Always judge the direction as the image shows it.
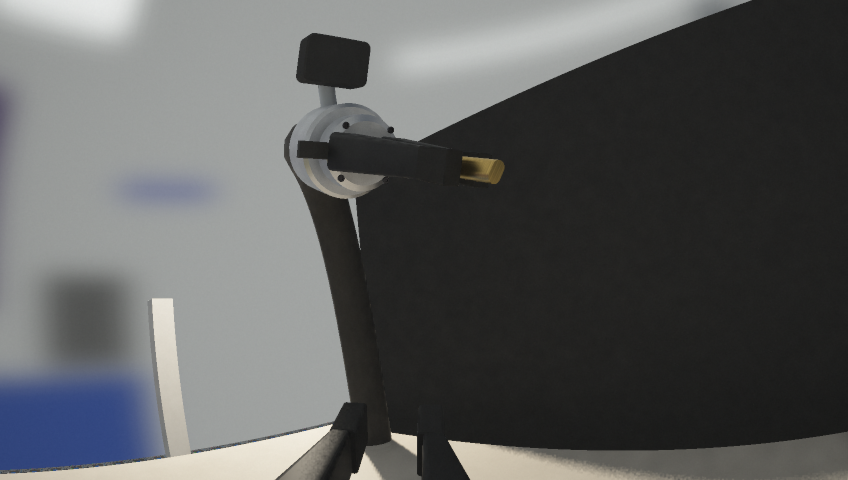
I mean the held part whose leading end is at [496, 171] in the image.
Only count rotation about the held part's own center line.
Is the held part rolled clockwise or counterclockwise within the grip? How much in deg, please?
clockwise, 22.8°
